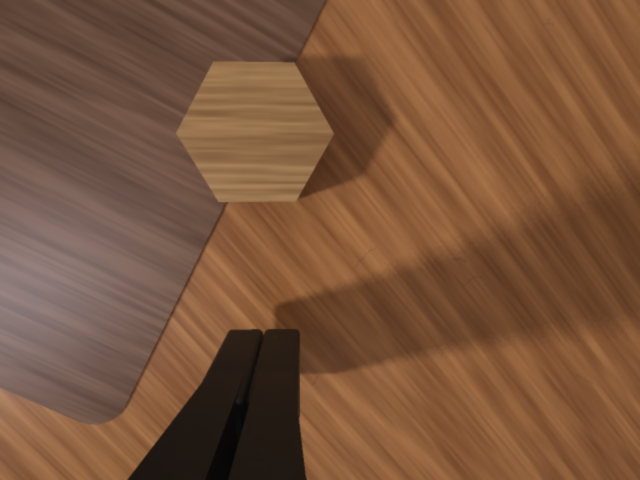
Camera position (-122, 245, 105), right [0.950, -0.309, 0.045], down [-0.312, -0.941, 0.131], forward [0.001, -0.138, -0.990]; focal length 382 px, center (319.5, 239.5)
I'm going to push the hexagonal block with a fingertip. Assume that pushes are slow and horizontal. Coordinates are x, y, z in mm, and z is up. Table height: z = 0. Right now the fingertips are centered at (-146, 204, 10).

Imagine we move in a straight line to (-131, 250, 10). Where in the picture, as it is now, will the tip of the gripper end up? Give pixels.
(262, 178)

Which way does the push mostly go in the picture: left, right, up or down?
up

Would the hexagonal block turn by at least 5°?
No
